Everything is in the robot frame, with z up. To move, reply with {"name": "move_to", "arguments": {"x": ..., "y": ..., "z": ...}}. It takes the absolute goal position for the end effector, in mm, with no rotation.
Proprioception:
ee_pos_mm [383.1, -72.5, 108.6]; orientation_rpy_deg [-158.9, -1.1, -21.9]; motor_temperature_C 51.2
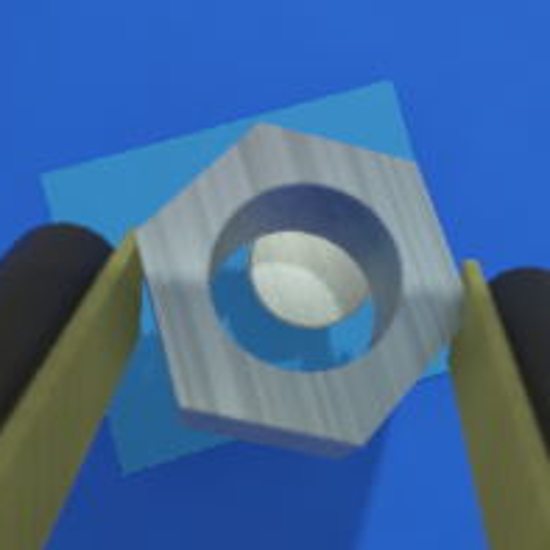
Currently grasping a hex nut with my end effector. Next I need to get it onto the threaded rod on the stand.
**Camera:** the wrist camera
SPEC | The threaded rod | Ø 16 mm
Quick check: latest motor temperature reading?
51.2 C
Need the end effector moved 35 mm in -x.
{"name": "move_to", "arguments": {"x": 348.1, "y": -72.5, "z": 108.6}}
